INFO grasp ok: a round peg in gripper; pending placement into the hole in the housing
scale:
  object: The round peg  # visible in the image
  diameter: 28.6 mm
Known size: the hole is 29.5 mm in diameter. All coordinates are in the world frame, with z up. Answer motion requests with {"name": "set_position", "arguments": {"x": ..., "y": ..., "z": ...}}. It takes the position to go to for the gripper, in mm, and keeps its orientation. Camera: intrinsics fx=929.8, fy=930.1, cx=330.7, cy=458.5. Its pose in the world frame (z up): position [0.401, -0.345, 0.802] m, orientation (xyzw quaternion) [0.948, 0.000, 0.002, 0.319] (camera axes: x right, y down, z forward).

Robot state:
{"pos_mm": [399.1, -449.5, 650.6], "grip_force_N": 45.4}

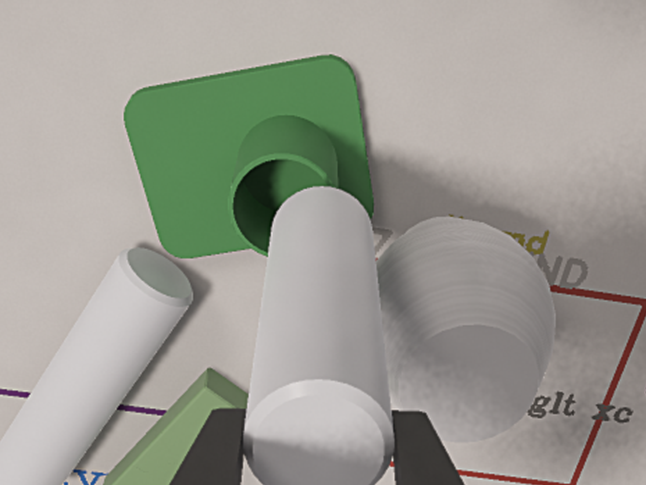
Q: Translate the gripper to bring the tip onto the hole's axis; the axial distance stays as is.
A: {"name": "set_position", "arguments": {"x": 387.7, "y": -447.4, "z": 650.6}}
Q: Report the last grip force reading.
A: 45.4 N
